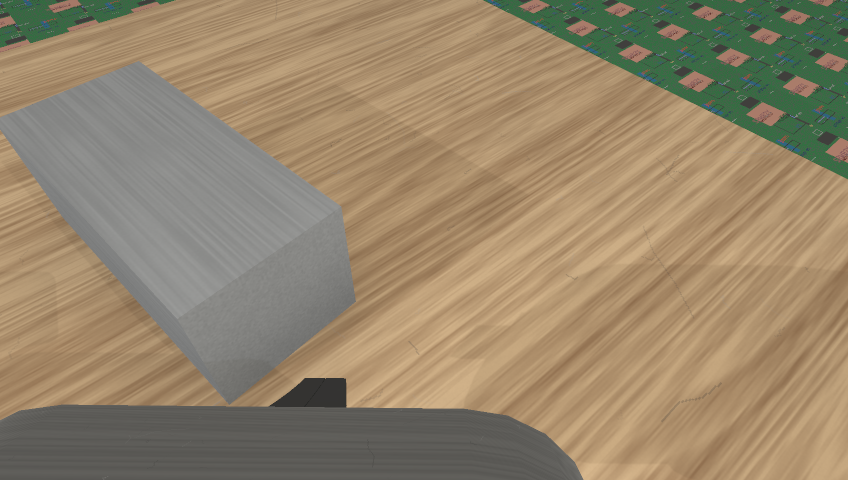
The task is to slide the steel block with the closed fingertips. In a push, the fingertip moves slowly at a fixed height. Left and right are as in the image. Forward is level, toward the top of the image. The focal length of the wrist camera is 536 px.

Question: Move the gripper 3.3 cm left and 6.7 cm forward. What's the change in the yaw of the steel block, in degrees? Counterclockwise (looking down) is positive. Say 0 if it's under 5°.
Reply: 10

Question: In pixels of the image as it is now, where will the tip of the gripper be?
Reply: [252, 206]

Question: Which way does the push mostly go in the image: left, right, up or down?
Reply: up
